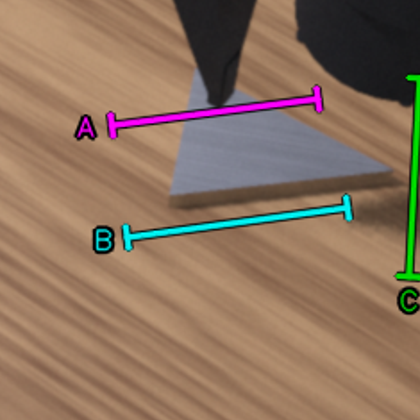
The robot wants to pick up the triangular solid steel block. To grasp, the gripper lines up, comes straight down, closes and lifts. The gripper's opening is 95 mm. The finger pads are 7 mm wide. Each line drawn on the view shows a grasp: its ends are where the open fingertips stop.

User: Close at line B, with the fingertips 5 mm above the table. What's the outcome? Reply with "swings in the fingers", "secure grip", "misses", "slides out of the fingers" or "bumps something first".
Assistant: misses
